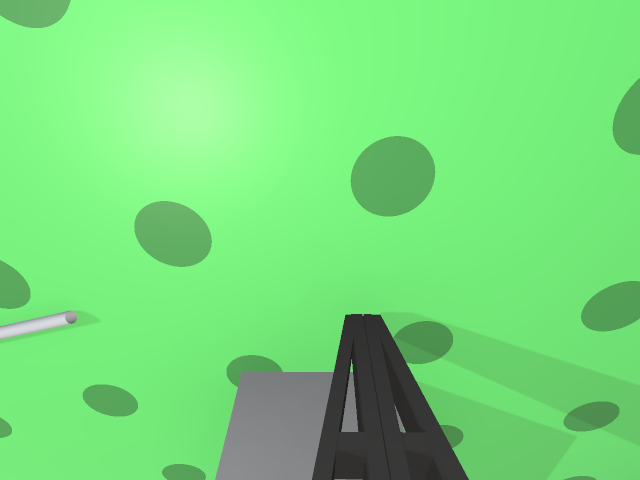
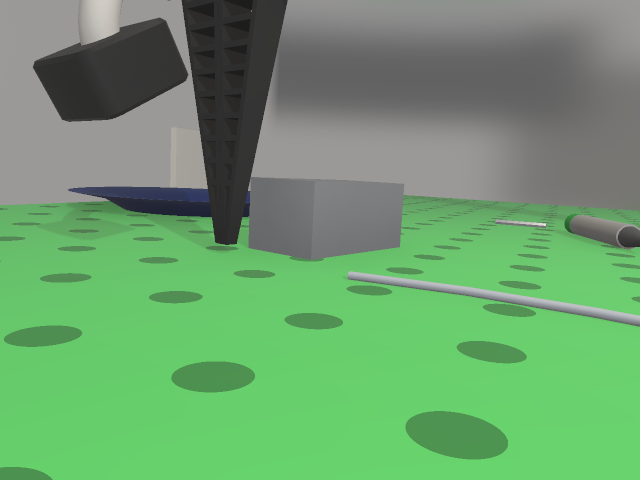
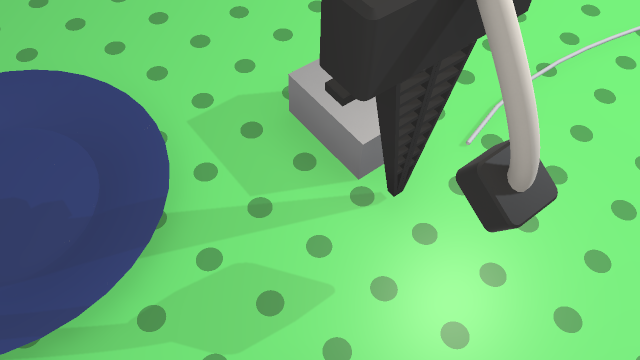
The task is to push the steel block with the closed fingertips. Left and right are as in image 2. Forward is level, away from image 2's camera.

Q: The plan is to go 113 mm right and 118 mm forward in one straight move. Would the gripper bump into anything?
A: Yes
